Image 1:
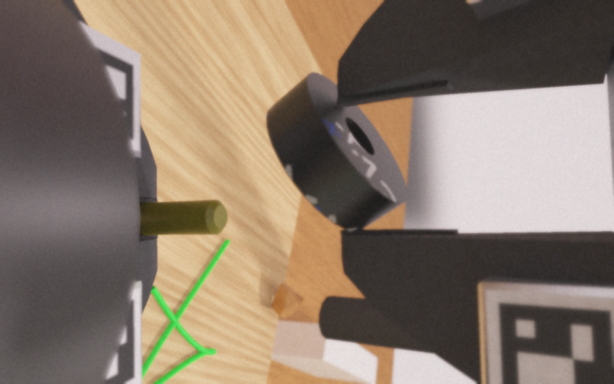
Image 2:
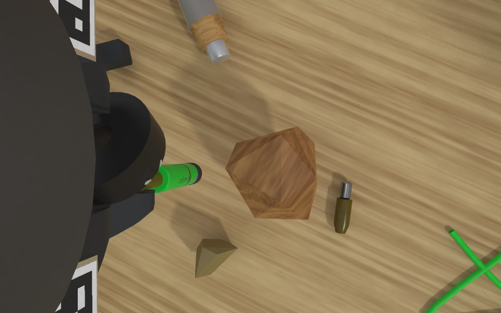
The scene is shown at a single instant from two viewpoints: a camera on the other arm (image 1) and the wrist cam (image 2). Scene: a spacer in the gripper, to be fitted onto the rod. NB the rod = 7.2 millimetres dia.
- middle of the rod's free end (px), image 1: x=221, y=217
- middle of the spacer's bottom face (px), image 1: x=318, y=166
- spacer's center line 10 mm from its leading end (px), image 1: x=357, y=138
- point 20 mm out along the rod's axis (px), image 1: x=311, y=215
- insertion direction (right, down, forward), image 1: [-0.91, 0.04, 0.41]
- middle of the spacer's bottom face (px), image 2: x=116, y=156
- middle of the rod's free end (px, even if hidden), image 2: x=116, y=185
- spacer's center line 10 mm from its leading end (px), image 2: x=97, y=138
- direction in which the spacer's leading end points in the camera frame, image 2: [0.19, 0.50, 0.84]
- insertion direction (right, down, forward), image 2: [0.12, 0.00, 0.99]
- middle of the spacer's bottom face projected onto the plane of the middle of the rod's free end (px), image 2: x=141, y=156
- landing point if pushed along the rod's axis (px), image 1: x=244, y=172

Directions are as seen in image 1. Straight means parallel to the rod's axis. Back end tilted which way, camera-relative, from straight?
Toward the camera.

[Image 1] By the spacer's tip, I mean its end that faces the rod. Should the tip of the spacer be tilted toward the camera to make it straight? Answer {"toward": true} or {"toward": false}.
{"toward": true}

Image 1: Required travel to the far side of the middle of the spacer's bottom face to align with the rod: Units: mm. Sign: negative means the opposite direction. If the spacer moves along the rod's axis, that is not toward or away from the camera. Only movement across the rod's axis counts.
-9.6

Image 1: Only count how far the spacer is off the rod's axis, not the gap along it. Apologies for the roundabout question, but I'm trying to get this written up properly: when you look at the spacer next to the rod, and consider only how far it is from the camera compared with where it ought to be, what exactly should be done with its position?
Move it closer to the camera

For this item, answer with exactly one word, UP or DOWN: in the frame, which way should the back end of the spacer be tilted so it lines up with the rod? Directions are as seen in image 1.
DOWN

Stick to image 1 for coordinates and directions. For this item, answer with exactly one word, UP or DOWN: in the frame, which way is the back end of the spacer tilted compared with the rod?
UP
